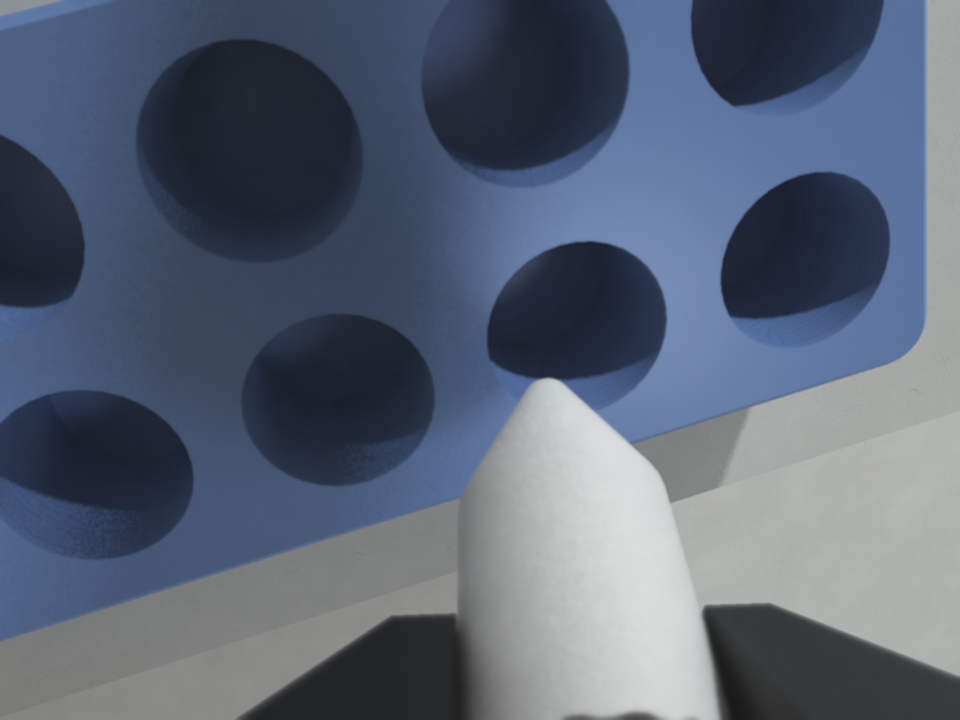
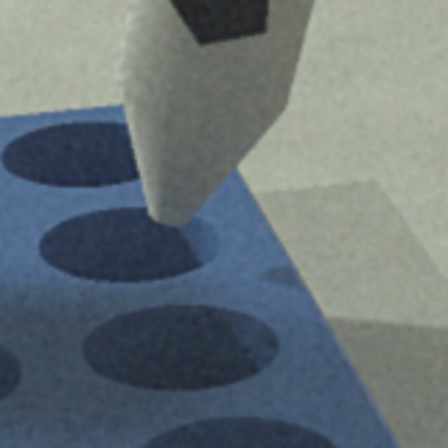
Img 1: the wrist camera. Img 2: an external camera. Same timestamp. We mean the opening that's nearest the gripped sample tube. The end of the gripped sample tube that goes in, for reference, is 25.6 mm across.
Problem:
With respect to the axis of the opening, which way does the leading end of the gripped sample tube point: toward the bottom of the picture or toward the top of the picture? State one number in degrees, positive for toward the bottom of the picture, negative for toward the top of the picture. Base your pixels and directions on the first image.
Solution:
-13

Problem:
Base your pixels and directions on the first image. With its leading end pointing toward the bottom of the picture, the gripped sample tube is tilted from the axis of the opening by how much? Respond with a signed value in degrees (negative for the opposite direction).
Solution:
-13

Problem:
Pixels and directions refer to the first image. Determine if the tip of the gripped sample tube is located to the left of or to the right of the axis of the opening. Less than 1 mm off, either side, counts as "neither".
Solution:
Left

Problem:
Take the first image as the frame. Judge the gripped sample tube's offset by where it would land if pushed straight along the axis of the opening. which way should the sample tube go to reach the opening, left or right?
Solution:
right

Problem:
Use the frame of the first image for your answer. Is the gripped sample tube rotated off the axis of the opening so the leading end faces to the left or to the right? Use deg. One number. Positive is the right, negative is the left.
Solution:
9

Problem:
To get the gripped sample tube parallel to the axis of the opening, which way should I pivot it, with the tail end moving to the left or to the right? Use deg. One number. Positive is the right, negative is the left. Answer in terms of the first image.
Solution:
9

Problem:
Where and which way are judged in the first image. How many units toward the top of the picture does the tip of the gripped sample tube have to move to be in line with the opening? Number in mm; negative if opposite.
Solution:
6.4

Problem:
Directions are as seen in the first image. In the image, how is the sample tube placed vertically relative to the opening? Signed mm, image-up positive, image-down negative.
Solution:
-6.4 mm
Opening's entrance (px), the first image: (578, 332)
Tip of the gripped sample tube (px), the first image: (546, 396)
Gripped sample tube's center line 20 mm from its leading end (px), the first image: (559, 495)
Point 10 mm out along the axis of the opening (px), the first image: (599, 357)
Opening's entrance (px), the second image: (130, 244)
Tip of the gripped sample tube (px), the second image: (169, 214)
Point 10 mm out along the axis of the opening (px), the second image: (129, 183)
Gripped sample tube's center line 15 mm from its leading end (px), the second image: (190, 130)
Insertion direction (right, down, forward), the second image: [0.06, 0.86, 0.51]
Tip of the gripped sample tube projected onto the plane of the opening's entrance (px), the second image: (170, 262)
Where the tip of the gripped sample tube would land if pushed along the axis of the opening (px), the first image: (533, 374)

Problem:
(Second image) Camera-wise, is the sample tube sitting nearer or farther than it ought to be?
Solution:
nearer
